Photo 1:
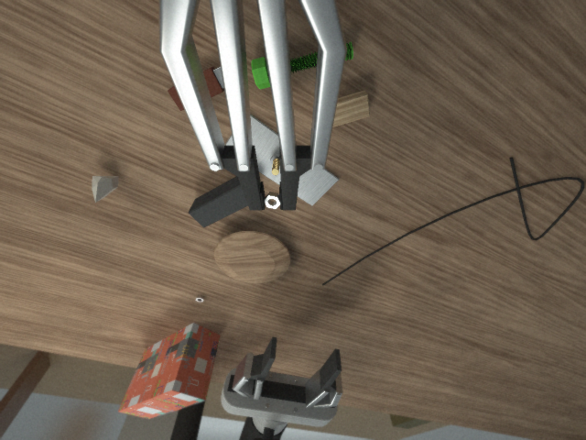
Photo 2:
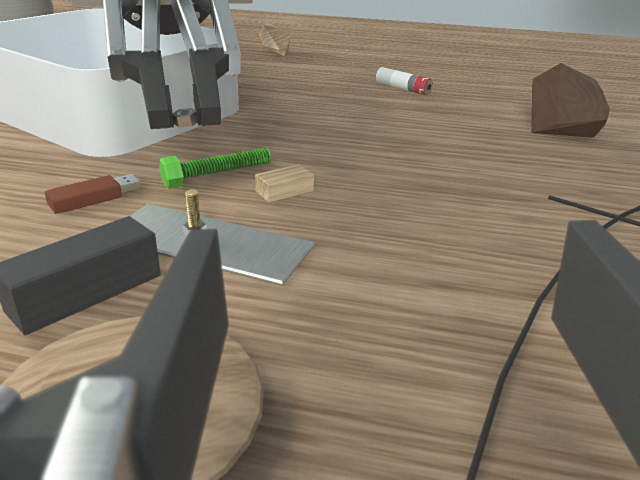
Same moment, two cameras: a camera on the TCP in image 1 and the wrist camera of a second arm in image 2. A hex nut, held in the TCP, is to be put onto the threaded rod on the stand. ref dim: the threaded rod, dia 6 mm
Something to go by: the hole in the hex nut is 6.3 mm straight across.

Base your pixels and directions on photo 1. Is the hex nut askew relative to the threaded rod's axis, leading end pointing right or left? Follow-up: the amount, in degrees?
Right, 6.5°
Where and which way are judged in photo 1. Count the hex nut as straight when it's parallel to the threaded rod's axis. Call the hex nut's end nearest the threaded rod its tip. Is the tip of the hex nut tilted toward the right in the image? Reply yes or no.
yes
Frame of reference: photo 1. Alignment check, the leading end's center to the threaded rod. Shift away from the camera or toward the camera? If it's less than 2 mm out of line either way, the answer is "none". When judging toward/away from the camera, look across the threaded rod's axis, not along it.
none
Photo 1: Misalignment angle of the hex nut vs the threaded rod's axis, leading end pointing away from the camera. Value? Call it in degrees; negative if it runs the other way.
-1.9
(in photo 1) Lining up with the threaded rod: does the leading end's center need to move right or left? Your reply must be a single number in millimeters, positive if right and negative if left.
-1
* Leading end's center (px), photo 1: (273, 197)
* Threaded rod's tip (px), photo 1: (275, 172)
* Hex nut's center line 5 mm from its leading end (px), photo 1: (272, 202)
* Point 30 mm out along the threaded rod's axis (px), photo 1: (273, 193)
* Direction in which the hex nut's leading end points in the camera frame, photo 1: [0.12, -0.64, 0.76]
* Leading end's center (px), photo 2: (186, 123)
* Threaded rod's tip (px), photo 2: (191, 192)
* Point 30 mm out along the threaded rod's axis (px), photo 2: (185, 131)
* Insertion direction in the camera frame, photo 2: [-0.03, 0.86, 0.51]
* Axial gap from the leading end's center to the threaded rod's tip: 34 mm
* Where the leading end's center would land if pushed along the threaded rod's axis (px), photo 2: (192, 192)
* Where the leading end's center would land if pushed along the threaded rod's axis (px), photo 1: (276, 173)
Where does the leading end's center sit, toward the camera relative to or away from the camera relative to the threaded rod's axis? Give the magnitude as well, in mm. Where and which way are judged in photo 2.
Toward, 1 mm
